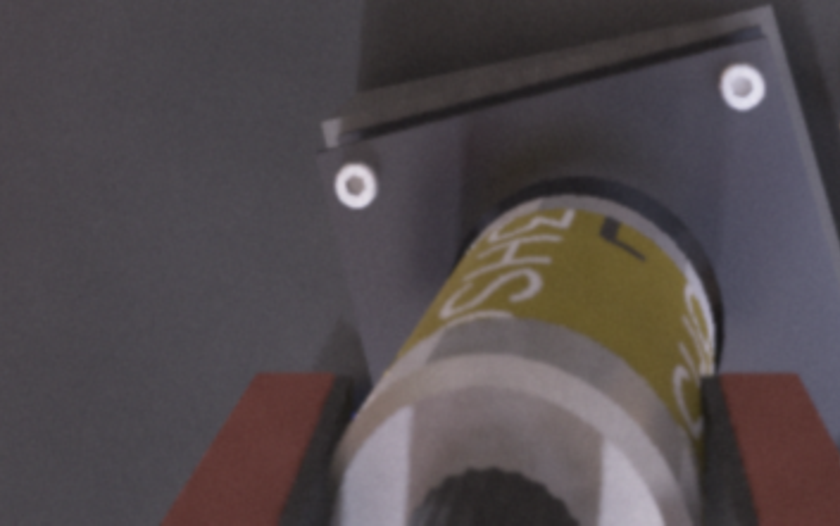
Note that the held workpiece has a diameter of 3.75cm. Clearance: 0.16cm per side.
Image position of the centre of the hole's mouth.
(582, 319)
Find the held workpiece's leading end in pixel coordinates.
(580, 324)
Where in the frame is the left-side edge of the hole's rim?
(445, 289)
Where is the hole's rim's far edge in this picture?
(558, 462)
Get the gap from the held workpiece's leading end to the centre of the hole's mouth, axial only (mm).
1.6
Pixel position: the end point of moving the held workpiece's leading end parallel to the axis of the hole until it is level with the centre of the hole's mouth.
(581, 319)
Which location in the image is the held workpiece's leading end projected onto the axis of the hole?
(581, 324)
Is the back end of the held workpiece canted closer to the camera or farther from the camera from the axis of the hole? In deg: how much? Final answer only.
2° farther
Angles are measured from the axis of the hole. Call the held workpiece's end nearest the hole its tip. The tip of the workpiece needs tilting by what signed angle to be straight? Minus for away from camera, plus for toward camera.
-2°
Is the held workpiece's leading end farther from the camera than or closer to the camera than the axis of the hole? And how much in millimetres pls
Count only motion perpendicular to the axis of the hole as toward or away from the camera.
0.1 mm closer
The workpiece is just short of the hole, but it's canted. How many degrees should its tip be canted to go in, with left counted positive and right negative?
+4°
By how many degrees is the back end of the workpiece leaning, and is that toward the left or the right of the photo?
4°, toward the left.
